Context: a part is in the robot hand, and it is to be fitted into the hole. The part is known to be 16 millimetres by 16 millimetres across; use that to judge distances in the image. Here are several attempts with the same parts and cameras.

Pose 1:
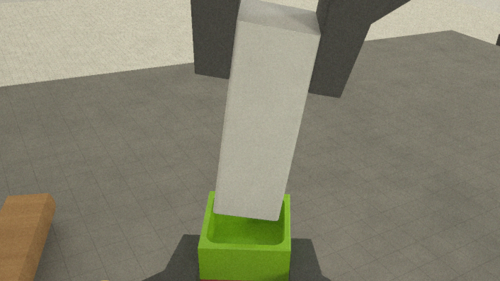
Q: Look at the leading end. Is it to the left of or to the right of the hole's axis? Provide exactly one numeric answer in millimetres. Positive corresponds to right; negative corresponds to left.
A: -0.1

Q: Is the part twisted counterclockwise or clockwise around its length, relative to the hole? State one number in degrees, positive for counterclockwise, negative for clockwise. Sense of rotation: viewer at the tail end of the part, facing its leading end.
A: 0.8

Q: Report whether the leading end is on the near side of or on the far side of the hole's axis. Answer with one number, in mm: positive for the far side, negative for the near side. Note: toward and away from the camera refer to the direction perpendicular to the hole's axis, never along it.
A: -2.4
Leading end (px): (247, 197)

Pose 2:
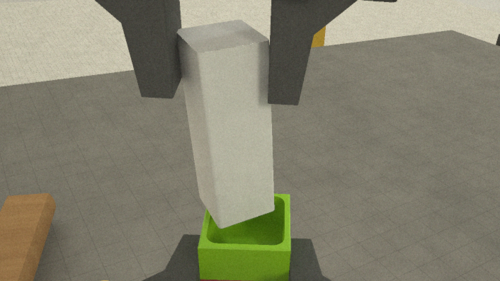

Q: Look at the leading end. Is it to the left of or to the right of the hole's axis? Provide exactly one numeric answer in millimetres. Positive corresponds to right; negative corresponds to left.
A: -3.0

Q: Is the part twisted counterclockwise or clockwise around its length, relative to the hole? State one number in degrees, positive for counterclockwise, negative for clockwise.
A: 27.5

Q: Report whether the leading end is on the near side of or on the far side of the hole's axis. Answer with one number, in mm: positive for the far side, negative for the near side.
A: 3.9
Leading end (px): (236, 202)

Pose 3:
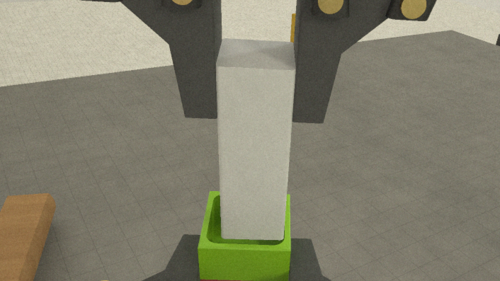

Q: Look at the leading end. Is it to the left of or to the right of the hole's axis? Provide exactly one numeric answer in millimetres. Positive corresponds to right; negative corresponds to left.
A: 1.7

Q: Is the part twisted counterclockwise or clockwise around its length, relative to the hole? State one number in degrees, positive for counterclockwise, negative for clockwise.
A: 0.9

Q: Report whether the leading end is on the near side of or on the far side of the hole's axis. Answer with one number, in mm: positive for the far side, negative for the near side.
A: -0.5
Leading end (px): (253, 218)

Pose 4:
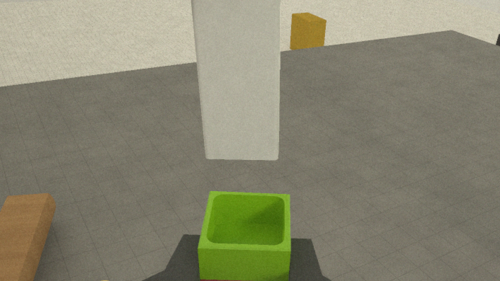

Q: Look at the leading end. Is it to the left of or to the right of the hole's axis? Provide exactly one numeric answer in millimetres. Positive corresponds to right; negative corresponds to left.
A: -0.9

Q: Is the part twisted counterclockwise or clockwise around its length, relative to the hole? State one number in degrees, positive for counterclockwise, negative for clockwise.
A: -0.4

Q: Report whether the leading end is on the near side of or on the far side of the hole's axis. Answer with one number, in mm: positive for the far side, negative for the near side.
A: -3.0
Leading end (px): (244, 141)

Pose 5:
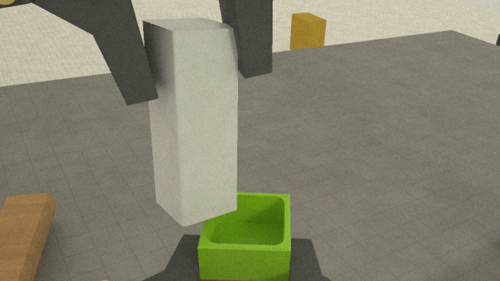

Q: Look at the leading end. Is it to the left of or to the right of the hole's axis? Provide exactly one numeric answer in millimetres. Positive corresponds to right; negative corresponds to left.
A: -13.4

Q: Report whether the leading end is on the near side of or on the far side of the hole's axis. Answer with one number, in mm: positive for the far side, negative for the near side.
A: 2.6
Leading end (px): (196, 205)

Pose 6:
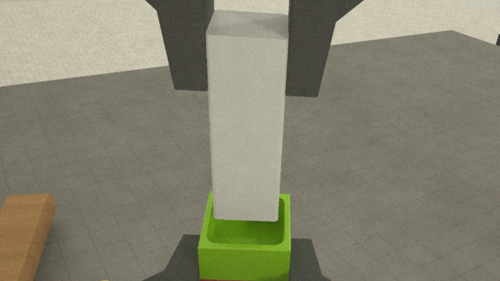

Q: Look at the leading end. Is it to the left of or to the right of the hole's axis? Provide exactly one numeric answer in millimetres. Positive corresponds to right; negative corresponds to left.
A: 0.0

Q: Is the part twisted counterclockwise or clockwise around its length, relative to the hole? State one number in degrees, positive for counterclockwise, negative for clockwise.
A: 0.0

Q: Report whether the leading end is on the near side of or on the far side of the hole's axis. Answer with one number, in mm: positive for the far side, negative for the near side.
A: 0.0
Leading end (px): (247, 200)

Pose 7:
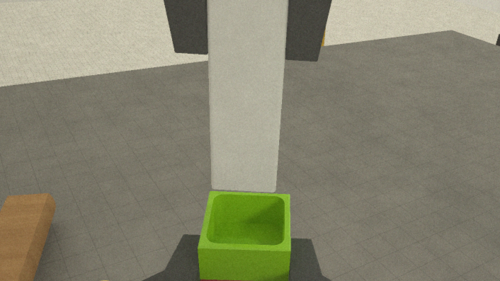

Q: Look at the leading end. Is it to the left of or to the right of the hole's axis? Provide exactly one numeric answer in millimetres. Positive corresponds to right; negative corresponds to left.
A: -0.6

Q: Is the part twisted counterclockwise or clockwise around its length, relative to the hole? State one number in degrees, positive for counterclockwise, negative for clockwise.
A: -0.2

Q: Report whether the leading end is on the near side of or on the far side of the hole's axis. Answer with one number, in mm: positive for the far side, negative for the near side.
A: 4.2
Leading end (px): (245, 173)

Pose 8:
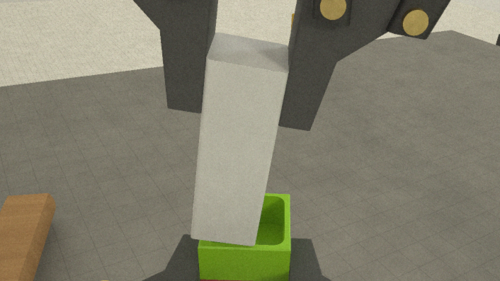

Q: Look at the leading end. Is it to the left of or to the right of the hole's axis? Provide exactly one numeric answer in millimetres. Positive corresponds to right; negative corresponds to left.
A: -5.7

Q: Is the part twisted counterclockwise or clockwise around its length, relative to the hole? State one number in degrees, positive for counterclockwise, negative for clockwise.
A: 0.0

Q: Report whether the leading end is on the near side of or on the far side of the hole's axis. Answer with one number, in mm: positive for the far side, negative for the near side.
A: -3.4
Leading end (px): (225, 221)
